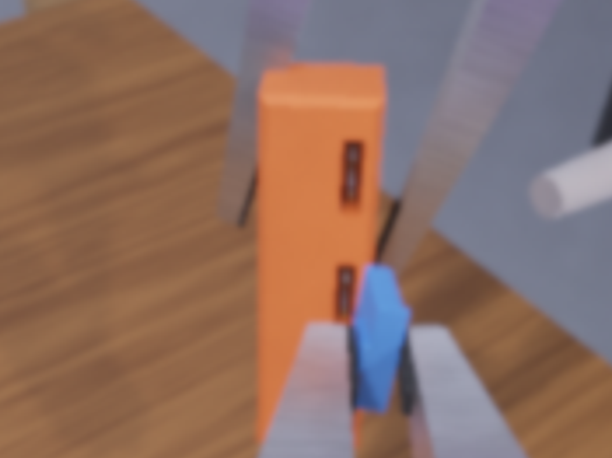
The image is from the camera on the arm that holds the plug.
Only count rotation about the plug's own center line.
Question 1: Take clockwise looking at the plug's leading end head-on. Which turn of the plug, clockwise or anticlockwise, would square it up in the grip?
Clockwise

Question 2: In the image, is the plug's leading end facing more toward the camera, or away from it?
Away
